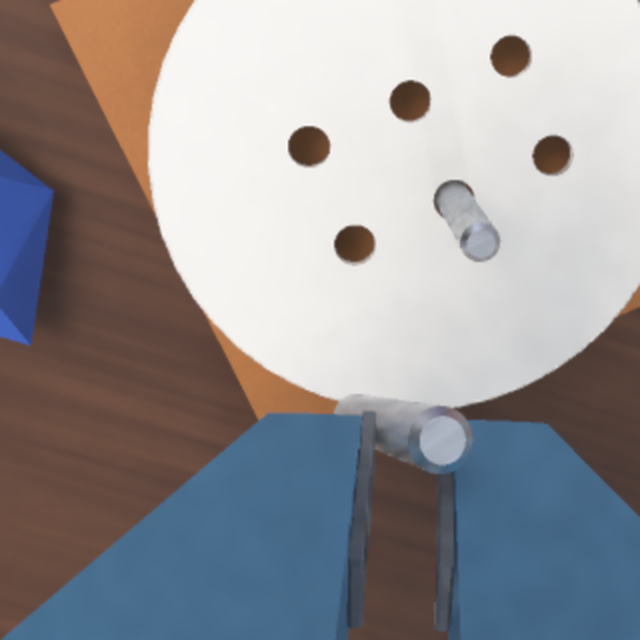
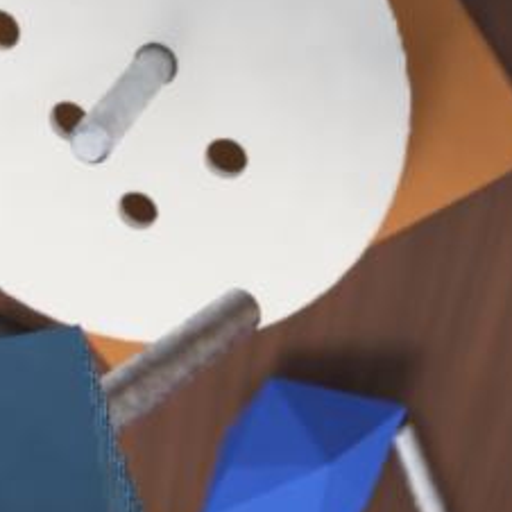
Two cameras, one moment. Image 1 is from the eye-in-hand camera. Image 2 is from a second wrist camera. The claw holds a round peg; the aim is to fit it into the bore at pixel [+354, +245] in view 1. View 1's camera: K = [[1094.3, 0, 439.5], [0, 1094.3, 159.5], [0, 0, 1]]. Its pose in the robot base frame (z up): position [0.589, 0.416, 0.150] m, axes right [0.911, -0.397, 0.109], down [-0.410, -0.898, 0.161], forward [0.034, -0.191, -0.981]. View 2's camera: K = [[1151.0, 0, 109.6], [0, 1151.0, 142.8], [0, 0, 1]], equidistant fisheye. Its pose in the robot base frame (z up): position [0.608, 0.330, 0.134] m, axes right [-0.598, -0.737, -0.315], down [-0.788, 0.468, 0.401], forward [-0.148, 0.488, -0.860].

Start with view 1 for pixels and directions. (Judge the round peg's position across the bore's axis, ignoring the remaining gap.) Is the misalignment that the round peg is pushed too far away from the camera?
Yes
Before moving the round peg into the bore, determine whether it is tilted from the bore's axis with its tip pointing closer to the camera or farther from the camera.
farther
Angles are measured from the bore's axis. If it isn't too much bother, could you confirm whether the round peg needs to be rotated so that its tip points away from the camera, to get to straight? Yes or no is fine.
No
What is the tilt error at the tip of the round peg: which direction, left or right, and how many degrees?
Left, 8.7°
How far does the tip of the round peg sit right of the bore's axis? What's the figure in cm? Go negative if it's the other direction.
-0.20
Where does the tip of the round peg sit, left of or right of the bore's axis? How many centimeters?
0.20 cm left
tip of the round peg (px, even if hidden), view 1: (354, 416)
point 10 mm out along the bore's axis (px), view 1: (357, 265)
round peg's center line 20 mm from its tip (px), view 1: (392, 426)
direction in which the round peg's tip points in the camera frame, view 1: [-0.22, 0.18, 0.96]
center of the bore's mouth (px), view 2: (225, 158)
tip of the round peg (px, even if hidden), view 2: (245, 306)
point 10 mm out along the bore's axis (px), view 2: (204, 197)
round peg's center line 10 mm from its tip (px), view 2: (178, 355)
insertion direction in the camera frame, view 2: [0.32, -0.40, 0.86]
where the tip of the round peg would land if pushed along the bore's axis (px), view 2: (305, 159)
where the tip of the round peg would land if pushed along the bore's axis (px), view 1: (346, 317)
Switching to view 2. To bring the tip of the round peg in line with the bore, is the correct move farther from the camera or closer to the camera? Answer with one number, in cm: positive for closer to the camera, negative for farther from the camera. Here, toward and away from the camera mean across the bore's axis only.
-0.44
